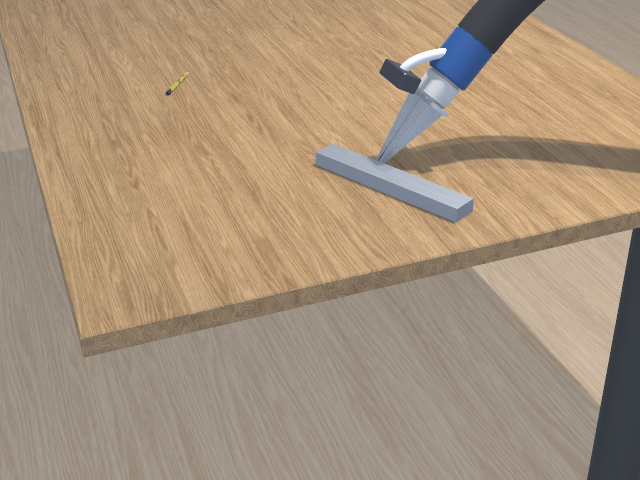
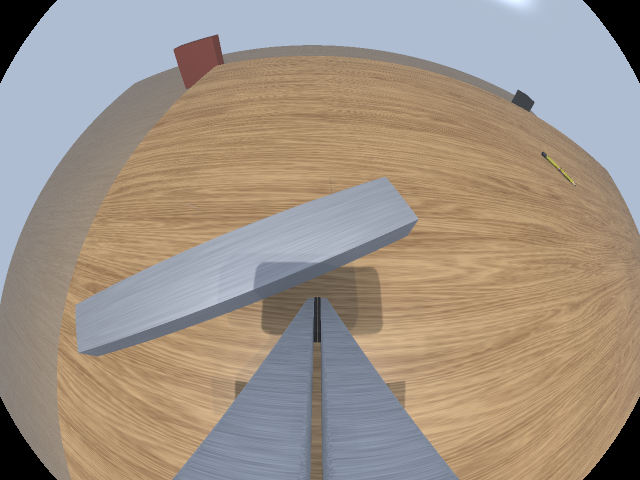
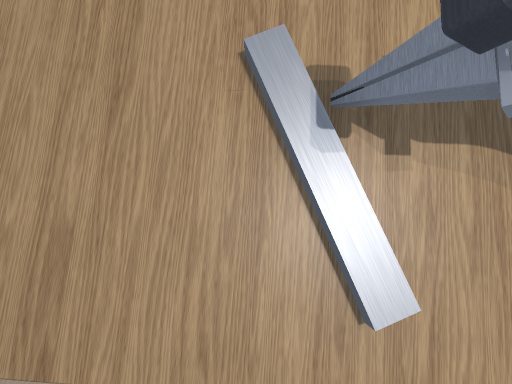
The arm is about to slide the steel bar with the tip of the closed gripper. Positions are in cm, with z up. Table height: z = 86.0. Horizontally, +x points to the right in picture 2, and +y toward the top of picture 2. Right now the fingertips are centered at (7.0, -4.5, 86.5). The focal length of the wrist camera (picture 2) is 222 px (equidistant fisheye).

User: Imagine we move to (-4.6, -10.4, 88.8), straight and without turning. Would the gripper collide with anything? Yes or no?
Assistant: No

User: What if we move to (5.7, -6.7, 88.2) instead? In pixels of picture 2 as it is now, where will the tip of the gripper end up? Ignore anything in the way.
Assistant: (289, 342)

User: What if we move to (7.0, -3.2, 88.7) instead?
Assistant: (317, 265)

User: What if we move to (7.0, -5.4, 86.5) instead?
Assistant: (317, 318)
